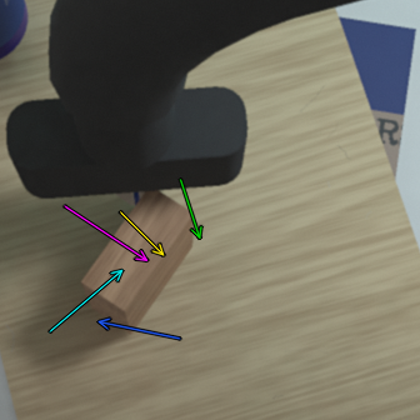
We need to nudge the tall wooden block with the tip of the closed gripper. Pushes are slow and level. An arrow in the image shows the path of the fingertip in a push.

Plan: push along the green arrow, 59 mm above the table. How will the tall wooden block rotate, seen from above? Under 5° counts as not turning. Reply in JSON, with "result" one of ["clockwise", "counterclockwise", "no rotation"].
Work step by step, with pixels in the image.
The push goes from (180, 179) to (199, 237).
In the image, it goes mostly down.
The center of mass is at (140, 263). Projected to the push's height, it's at (138, 252).
The push's line passes right of the center of mass.
Pushing down, right of the center of mass, turns it clockwise.
Answer: {"result": "clockwise"}
